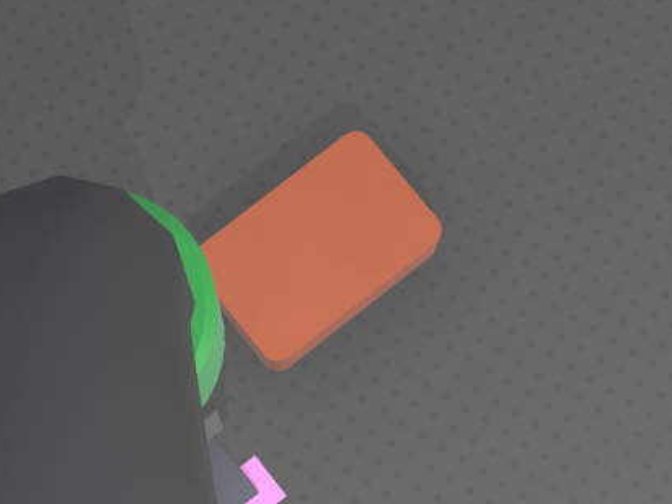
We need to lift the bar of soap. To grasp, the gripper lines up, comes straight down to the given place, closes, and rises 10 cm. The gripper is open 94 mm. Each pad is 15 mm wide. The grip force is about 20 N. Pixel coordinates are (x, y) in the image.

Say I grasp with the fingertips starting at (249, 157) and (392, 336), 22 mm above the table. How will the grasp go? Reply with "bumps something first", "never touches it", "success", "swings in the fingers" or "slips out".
success
